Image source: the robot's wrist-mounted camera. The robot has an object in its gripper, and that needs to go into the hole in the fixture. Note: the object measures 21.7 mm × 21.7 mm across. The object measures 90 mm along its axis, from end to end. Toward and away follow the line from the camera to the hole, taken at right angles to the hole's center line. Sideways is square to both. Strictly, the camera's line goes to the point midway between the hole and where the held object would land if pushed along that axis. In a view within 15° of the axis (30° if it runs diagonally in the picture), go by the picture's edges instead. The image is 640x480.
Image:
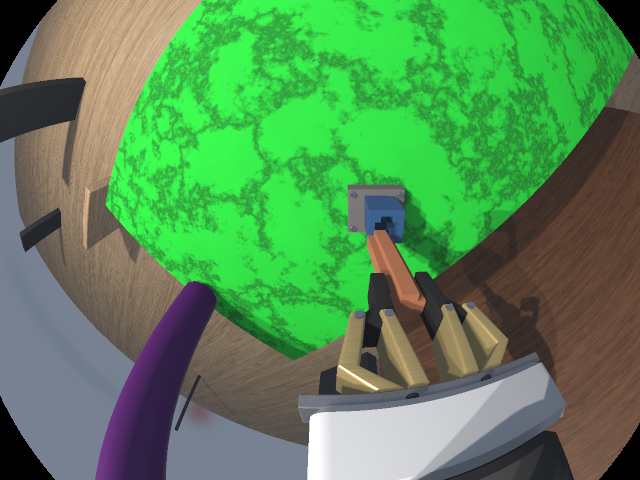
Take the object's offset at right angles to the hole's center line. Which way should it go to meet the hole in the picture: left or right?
Right
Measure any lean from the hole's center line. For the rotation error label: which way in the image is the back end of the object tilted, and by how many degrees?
Right, 4°
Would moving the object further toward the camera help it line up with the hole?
Yes
